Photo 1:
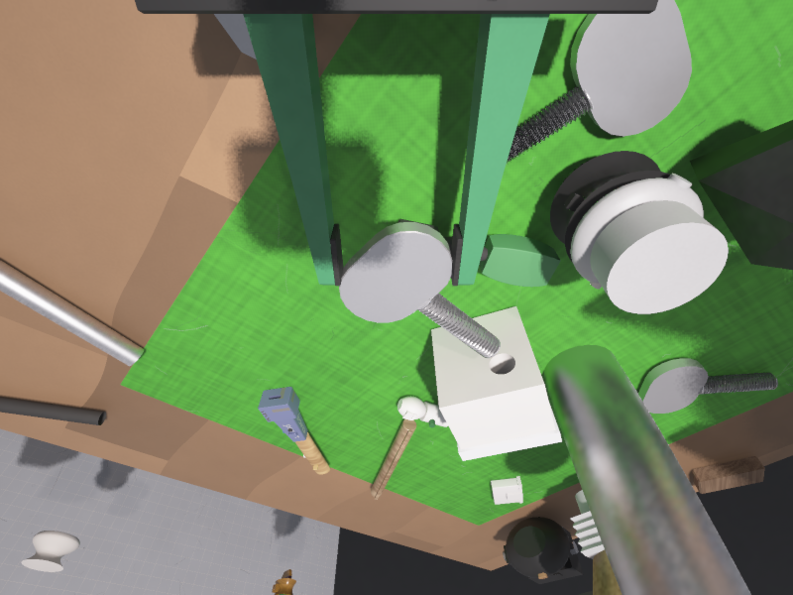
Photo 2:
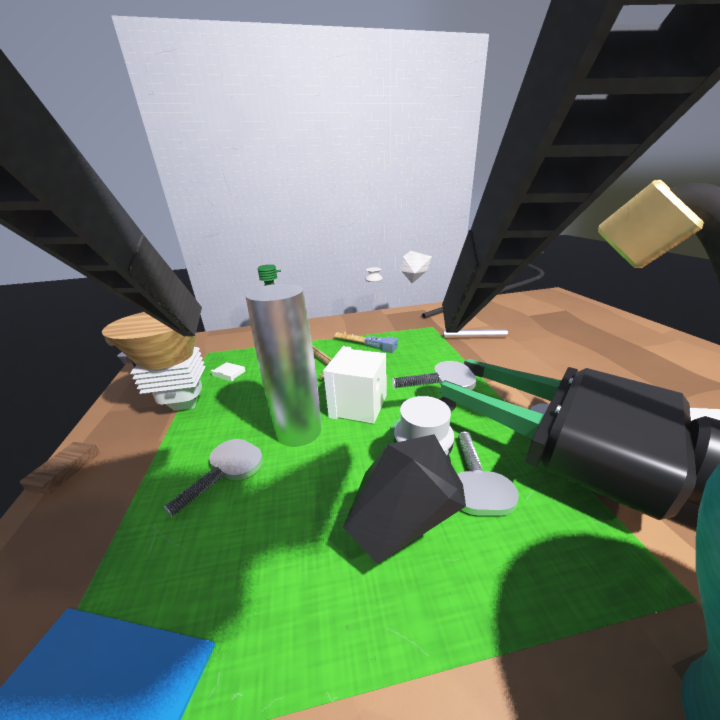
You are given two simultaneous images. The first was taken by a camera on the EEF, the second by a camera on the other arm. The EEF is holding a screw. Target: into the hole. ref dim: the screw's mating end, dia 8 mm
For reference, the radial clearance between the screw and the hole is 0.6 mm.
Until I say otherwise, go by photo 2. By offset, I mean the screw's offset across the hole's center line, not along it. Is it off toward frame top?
Yes

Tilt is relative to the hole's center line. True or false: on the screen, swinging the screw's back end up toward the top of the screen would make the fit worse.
True

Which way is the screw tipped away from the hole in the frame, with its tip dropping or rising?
dropping

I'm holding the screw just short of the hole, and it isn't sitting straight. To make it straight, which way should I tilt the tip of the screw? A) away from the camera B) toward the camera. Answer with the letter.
A

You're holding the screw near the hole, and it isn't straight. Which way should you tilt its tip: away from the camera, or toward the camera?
away
